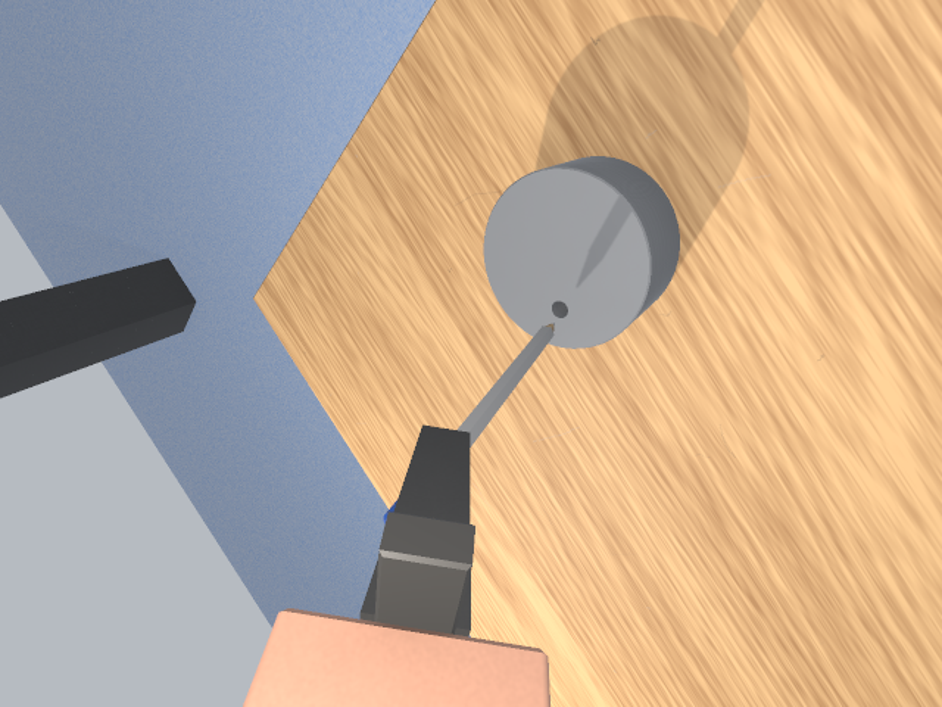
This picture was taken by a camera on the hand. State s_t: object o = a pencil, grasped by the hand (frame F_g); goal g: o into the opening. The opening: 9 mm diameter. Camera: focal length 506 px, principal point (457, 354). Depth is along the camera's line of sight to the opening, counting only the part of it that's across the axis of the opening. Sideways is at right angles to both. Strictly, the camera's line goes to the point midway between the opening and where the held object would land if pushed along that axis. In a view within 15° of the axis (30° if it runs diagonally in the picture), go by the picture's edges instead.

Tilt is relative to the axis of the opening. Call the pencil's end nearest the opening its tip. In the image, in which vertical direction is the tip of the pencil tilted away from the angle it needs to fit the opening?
Up
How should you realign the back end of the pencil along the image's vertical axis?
Tilt it up
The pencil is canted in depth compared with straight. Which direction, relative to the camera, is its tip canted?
Away from the camera
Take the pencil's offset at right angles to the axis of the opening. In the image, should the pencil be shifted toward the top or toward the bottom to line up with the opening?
Toward the top
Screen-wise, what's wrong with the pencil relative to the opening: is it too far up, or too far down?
It's too far down on the screen.
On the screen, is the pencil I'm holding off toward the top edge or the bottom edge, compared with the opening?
bottom
